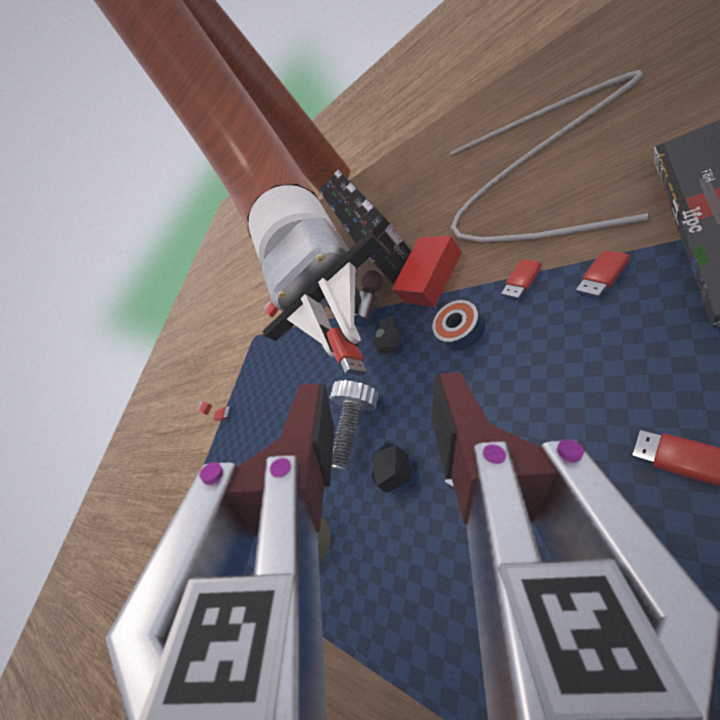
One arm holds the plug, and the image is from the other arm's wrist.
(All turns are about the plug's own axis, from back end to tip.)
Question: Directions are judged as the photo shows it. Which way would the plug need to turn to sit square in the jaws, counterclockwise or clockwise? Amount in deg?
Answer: Clockwise, 14.1°
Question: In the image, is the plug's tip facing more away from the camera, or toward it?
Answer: Toward
